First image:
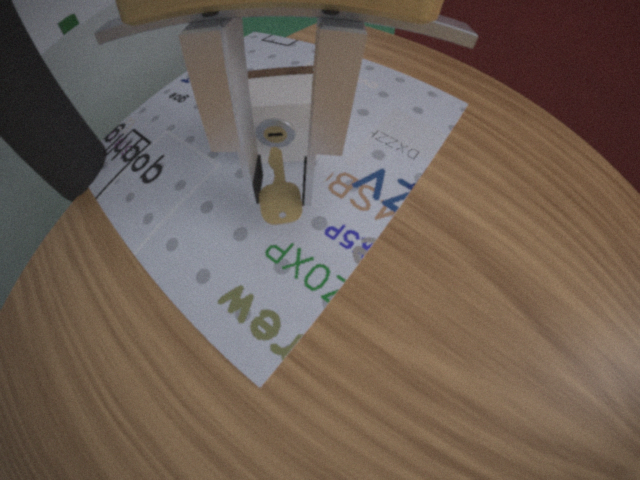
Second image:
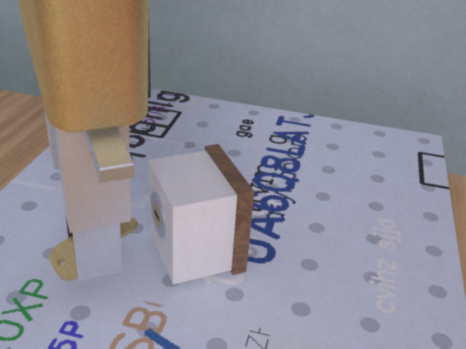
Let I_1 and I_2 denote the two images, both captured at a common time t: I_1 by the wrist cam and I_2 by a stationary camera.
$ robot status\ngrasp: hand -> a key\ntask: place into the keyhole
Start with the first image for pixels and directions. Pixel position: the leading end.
(273, 147)
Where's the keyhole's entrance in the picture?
(275, 134)
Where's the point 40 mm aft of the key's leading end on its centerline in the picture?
(281, 210)
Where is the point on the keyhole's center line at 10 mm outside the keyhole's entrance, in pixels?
(273, 145)
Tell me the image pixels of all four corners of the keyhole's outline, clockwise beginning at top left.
(267, 133), (282, 132), (283, 136), (268, 136)
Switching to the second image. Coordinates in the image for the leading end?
(136, 220)
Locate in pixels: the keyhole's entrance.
(156, 215)
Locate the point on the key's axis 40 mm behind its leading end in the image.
(67, 260)
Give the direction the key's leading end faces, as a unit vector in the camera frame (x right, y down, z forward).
[0.82, -0.49, 0.29]
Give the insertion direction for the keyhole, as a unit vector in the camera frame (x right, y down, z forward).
[0.92, -0.16, 0.35]
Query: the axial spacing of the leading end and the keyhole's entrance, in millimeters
11.2 mm
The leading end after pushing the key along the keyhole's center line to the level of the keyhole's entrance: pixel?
(156, 216)
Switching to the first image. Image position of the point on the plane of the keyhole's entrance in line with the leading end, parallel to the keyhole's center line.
(275, 135)
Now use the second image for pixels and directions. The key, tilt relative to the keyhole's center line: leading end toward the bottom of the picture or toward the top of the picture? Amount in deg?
up, 19.6 deg
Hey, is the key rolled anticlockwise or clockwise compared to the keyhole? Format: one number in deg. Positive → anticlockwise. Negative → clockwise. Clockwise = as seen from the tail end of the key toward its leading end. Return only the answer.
-6.8
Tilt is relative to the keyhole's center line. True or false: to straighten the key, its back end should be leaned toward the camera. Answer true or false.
true
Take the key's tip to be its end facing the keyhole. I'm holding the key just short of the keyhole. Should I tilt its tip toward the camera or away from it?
Away from the camera.
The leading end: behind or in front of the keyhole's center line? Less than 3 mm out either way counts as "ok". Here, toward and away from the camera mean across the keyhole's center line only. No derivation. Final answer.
ok
